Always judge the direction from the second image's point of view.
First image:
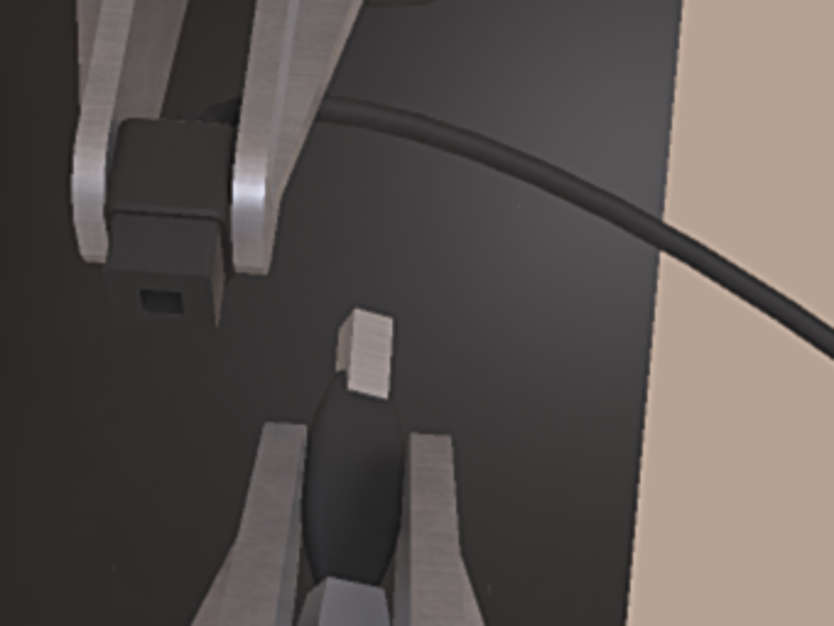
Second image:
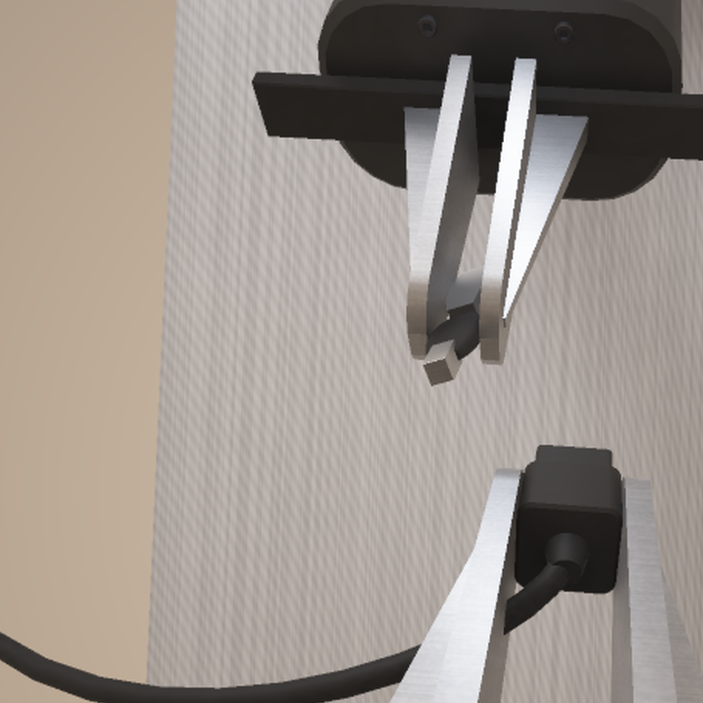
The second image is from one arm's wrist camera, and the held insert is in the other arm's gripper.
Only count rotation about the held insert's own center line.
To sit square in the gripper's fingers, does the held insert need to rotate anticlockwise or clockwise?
clockwise
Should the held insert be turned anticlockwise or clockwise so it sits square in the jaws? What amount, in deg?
clockwise, 20.3 degrees
